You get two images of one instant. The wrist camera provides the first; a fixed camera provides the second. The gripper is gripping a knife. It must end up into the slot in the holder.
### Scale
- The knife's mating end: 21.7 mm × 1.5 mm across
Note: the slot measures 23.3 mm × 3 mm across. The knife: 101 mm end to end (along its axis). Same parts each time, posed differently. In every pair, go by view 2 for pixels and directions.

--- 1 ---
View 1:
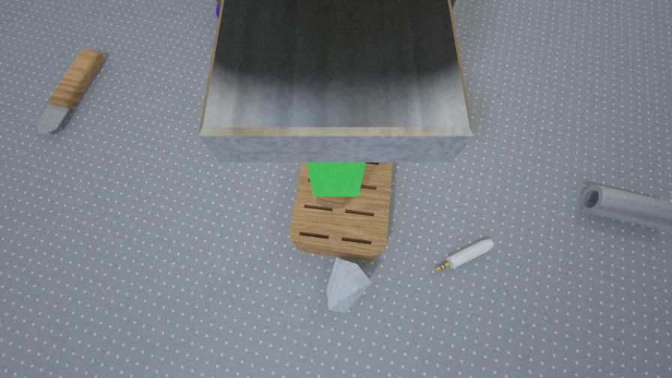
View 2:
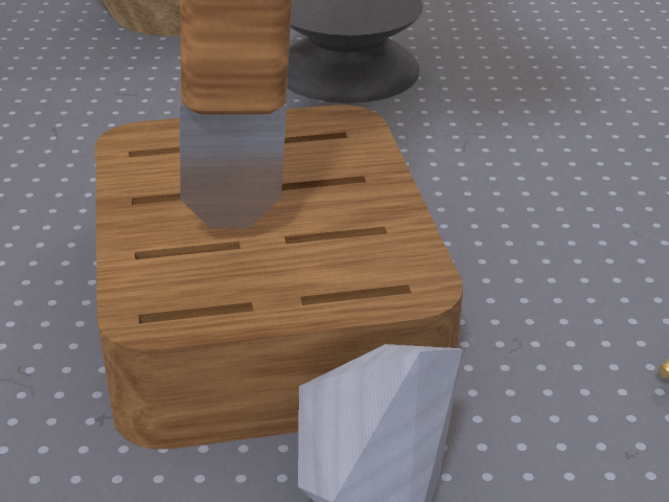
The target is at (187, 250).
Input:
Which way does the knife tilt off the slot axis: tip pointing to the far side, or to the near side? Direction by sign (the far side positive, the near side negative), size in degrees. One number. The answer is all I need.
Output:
+2

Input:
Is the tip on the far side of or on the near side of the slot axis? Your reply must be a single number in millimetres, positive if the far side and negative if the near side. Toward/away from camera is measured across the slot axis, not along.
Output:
+0.6

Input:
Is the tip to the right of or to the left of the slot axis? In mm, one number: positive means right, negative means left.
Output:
+9.7

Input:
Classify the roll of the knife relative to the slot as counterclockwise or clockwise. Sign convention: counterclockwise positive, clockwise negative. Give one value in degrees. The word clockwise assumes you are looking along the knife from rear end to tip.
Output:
-2
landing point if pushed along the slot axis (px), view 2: (231, 245)
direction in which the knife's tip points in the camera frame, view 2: [-0.08, 0.80, 0.59]

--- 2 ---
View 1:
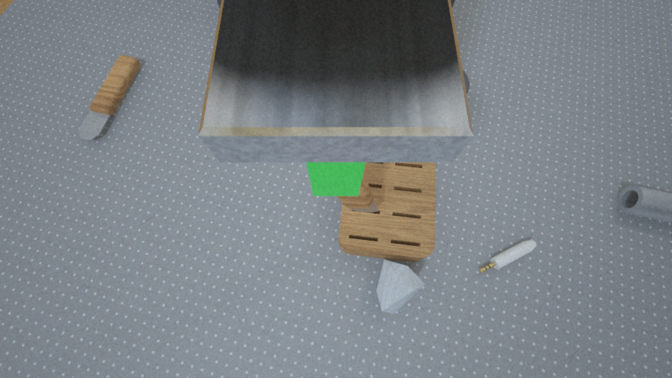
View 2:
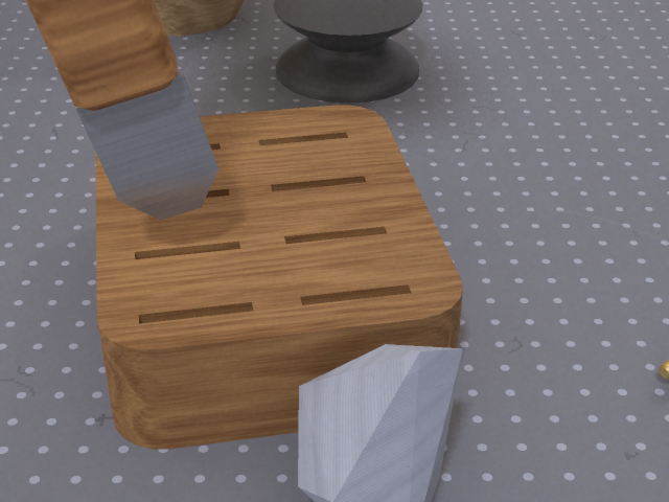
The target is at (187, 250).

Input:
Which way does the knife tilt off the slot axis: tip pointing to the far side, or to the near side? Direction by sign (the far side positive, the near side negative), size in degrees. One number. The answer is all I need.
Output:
+2

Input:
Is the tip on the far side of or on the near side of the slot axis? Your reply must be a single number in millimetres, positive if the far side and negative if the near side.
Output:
-4.9

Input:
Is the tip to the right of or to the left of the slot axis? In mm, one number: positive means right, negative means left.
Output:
-0.8

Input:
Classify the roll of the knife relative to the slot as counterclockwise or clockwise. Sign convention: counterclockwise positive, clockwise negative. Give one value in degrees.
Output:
0
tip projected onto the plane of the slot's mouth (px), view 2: (185, 263)
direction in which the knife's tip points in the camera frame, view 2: [0.24, 0.75, 0.62]

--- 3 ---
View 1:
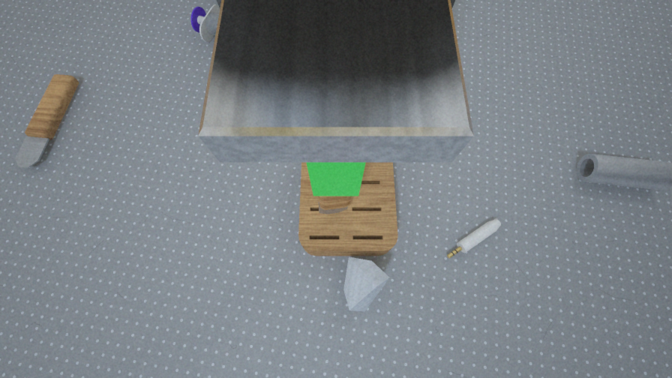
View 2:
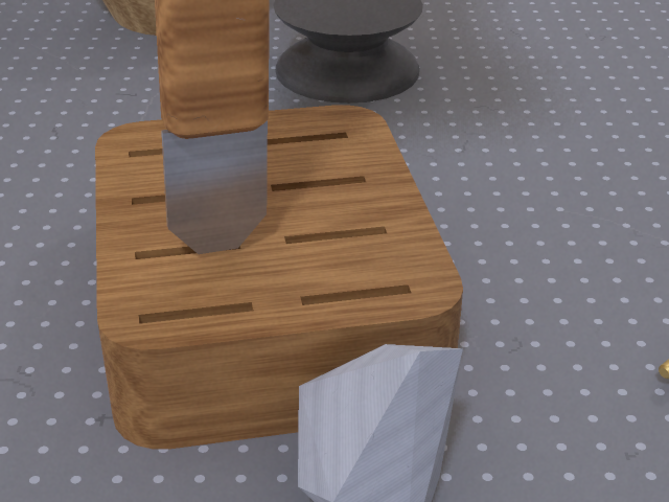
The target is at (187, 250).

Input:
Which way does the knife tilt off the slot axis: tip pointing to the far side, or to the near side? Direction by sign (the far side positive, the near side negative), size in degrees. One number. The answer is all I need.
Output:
0

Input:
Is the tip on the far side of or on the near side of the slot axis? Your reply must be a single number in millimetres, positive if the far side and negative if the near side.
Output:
-3.4

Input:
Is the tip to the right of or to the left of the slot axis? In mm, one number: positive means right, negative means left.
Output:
+6.6

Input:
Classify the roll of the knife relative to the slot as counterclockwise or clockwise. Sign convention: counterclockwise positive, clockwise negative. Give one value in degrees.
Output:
+9
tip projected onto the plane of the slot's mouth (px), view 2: (218, 256)
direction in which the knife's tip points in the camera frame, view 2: [-0.04, 0.82, 0.57]

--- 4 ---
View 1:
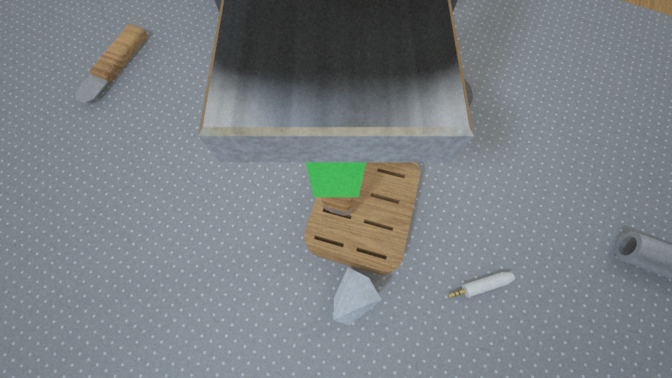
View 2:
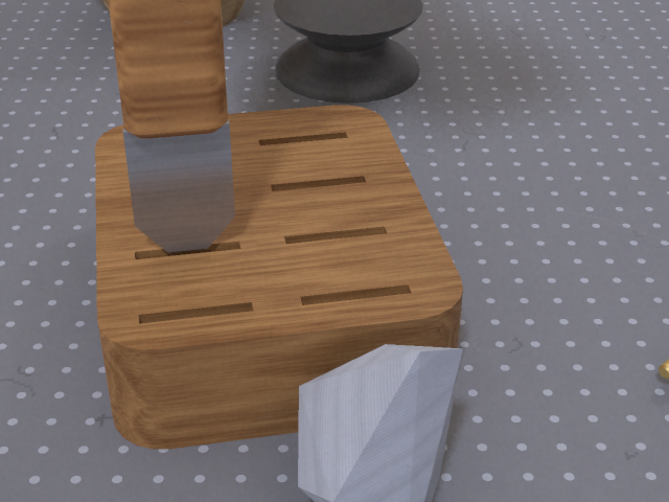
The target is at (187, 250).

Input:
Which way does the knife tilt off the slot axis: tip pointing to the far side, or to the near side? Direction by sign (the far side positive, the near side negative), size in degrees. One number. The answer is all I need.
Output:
0

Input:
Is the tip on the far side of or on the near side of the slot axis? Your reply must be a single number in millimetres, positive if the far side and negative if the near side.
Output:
0.0

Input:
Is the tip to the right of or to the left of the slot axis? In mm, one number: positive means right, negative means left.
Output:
0.0

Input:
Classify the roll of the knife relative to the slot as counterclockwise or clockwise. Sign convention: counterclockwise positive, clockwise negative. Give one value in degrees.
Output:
0
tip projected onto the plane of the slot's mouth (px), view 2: (187, 250)
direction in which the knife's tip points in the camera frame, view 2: [0.00, 0.82, 0.57]
